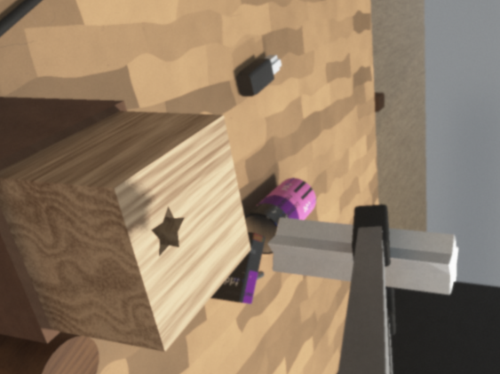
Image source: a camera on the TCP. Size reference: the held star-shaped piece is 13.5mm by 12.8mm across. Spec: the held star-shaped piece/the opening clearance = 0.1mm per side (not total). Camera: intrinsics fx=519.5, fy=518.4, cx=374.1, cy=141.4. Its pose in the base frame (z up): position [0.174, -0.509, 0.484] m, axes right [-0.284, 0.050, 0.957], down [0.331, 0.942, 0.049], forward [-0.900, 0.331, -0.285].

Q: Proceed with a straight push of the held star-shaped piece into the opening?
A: Yes. It's lined up and straight, so guide it straight in.

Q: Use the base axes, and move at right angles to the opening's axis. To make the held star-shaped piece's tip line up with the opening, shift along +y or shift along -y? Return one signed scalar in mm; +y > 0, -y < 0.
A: 0.0

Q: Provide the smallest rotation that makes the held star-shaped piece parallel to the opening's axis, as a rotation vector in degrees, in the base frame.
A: [0, 0, 0]

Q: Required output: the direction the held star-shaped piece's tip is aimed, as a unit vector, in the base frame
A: [0.00, 0.00, -1.00]
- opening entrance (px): [168, 231]
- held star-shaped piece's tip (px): [279, 244]
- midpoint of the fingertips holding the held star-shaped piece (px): [374, 250]
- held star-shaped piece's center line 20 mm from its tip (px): [352, 252]
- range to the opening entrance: 15.6 cm
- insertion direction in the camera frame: [-0.96, -0.05, 0.28]
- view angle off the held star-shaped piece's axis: 64°
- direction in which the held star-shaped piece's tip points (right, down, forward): [-0.96, -0.05, 0.29]
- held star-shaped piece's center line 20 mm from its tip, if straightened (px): [352, 252]
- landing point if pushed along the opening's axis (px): [168, 231]
